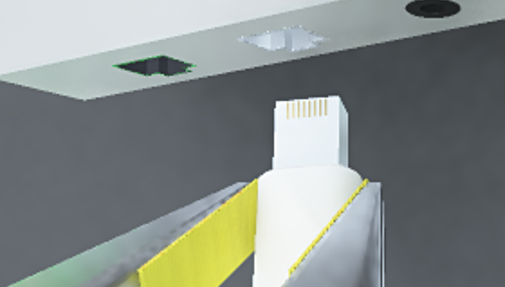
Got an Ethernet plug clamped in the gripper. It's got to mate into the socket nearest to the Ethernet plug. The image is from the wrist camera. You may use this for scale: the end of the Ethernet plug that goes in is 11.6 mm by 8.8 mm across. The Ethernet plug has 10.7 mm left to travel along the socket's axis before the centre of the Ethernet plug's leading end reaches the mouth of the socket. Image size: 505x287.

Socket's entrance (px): (283, 39)
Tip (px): (312, 107)
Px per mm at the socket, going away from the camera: 1.8
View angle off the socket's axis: 71.8°
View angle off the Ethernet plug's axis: 60.0°
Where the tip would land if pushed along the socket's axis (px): (311, 51)
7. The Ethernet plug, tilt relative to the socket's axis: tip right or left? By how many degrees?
Right, 1.8°
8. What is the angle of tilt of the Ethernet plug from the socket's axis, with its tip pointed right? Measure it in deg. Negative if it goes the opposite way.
1.8
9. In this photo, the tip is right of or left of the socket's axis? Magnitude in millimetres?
Right, 5.0 mm
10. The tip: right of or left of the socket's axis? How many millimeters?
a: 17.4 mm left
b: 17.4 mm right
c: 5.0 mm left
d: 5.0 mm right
d
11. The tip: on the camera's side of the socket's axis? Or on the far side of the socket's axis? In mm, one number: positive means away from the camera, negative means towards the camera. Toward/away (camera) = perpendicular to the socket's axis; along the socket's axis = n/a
6.6
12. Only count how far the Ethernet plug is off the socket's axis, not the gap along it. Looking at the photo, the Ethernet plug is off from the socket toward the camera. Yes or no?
No
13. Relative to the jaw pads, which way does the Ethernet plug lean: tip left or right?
Left
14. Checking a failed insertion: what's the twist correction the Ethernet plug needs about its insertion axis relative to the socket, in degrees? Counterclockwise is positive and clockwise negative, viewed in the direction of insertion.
22.5°
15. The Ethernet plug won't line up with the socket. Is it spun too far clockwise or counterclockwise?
It's spun 22.5° too far clockwise.
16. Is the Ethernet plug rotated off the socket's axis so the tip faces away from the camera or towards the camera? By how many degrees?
Away, 15.9°
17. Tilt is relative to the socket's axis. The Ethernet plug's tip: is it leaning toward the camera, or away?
away
